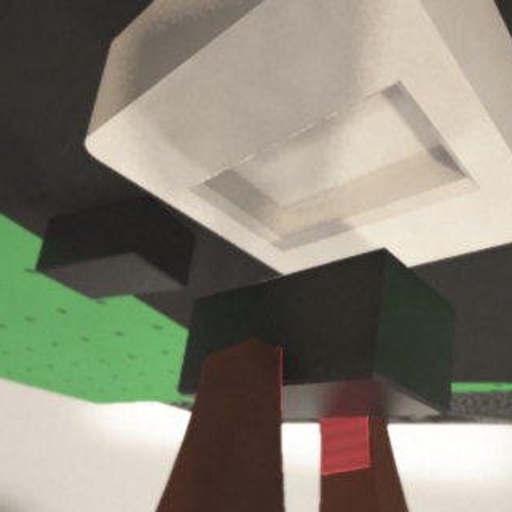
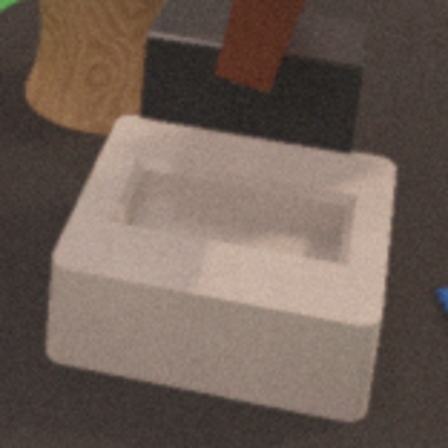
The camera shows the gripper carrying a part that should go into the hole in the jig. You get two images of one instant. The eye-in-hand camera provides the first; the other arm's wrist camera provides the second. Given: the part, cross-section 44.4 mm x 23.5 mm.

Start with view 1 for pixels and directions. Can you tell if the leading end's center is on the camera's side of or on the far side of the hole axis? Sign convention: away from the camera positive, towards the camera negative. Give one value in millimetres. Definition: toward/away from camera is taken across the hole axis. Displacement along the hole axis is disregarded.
0.3

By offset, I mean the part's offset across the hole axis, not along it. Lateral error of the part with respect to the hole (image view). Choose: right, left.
Right

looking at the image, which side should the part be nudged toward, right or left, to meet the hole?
left

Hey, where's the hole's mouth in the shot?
(325, 188)

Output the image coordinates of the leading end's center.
(317, 300)

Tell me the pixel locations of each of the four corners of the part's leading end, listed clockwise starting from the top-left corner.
(199, 298), (384, 246), (450, 303), (274, 334)

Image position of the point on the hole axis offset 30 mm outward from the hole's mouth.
(307, 329)

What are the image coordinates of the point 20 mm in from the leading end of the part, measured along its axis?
(304, 403)

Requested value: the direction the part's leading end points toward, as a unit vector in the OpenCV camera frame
[0.12, -0.96, 0.24]

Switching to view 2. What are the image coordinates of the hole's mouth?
(236, 208)

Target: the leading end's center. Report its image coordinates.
(250, 113)

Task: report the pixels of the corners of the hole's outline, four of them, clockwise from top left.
(144, 161), (347, 197), (338, 258), (120, 218)

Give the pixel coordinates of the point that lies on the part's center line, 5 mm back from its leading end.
(253, 92)

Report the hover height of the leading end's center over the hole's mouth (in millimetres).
23.9 mm

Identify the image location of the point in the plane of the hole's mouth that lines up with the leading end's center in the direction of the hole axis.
(239, 210)

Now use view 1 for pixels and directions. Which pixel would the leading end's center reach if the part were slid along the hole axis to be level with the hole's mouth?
(331, 190)

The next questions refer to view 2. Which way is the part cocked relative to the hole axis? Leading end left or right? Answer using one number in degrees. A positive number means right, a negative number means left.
0
